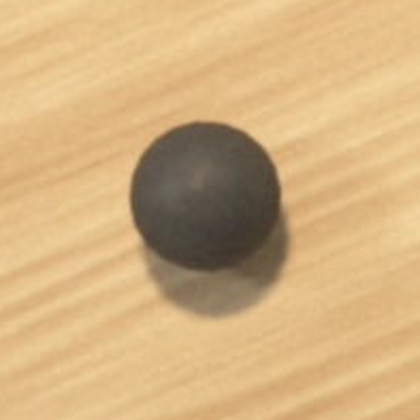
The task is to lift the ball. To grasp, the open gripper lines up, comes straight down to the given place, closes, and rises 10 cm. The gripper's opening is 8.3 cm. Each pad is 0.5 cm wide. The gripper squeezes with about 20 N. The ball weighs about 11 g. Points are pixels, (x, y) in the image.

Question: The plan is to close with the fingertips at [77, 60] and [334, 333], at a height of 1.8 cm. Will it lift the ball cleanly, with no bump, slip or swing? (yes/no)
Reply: yes
